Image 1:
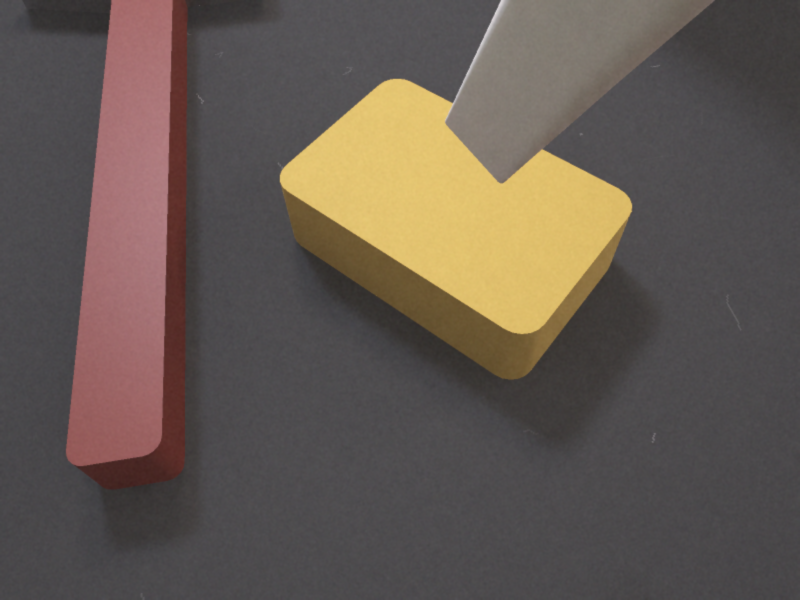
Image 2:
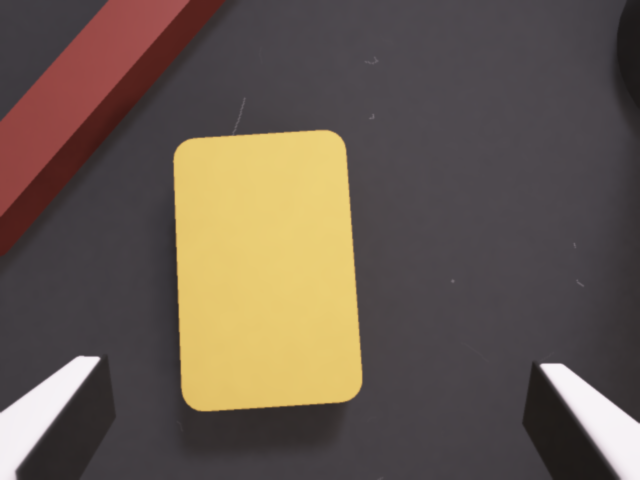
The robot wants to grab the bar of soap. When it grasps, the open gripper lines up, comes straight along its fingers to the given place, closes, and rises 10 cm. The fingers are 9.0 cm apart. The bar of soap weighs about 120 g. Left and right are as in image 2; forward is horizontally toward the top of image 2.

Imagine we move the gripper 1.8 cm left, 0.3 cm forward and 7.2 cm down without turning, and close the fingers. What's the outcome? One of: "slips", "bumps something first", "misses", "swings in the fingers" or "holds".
holds

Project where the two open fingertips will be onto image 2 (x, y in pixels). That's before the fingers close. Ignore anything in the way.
(142, 340) and (395, 344)
